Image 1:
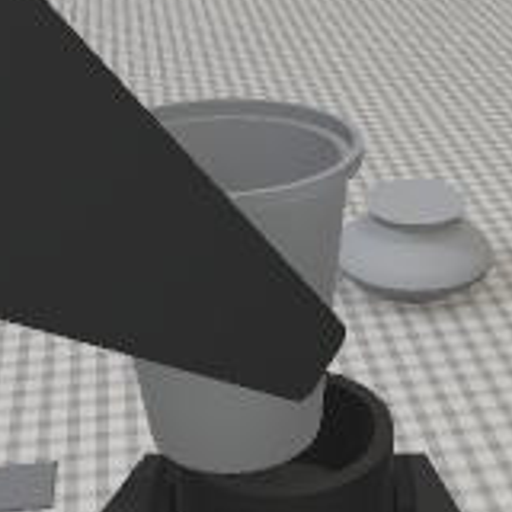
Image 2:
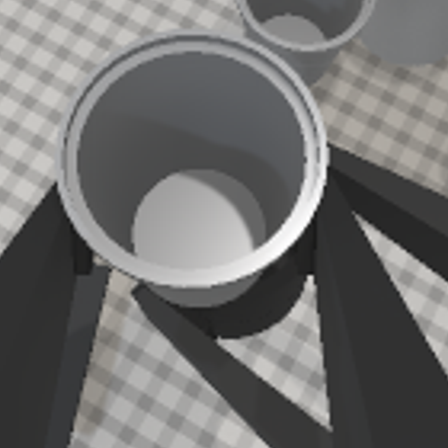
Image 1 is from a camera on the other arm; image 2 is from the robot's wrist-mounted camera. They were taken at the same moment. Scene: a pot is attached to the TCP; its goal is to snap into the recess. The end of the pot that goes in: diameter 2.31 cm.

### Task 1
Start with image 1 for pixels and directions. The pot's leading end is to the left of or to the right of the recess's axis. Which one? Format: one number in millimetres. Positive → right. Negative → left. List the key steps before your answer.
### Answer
Tip at [235, 421], recess at [282, 425]
Gap along the axis ≈ 0.2 mm
Pushed straight in, it lands at [235, 421]
Its miss has a component of 46.4 px left
Scale that way ≈ 7.36 px/mm
Offset = 46.4 / 7.36 = 6.3 mm
=> -6.3
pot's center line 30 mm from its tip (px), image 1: [222, 218]
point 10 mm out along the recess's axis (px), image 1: [279, 362]
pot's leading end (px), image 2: [199, 234]
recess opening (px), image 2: [229, 208]
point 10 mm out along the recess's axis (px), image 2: [229, 189]
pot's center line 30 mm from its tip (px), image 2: [193, 174]
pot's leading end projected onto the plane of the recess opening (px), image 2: [199, 234]
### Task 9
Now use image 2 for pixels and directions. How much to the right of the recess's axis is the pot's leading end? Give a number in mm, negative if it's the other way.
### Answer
-5.0
